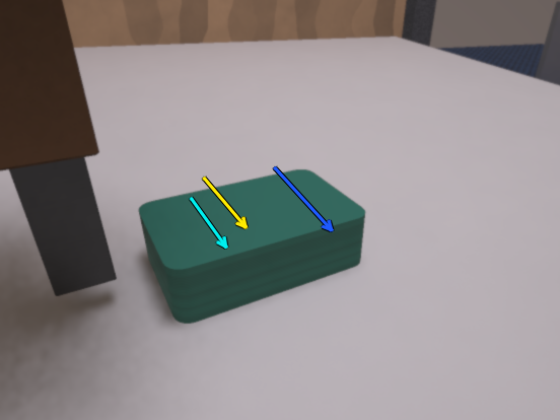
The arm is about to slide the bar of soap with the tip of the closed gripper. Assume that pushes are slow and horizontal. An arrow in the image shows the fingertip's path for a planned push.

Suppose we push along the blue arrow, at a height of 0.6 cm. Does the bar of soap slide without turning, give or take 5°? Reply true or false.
false
